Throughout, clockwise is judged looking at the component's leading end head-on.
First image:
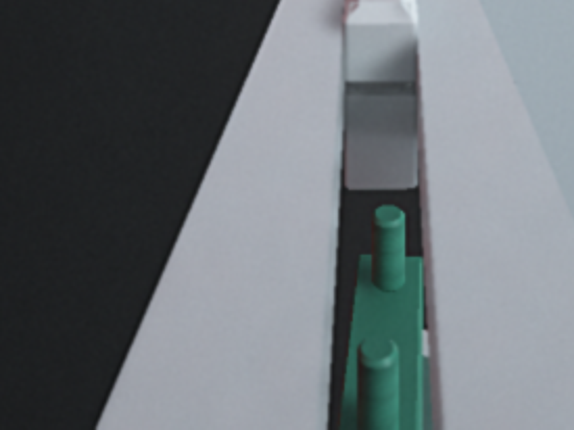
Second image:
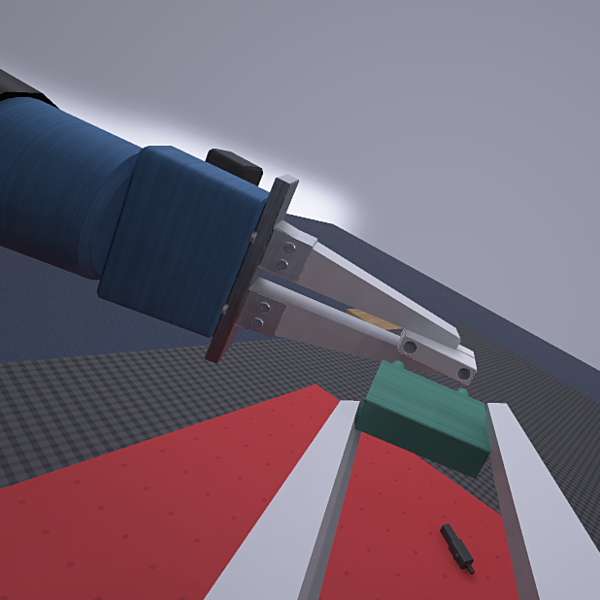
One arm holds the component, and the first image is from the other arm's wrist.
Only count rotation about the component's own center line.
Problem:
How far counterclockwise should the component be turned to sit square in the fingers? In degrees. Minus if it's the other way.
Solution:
-22

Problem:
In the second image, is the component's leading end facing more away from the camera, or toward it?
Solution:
Away
